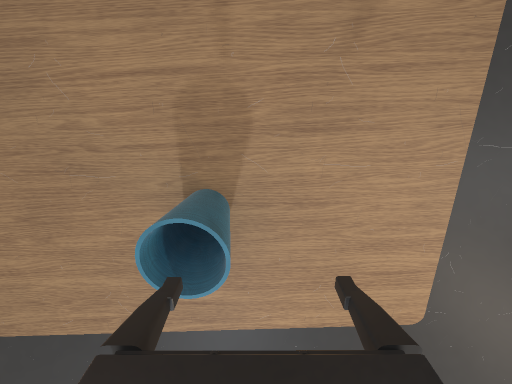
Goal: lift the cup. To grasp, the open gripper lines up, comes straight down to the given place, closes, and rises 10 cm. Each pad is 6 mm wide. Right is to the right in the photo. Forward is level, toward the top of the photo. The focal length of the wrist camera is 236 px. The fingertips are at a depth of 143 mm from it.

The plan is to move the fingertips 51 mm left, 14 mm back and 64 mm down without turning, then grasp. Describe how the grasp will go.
It's held firmly, and lifts cleanly.
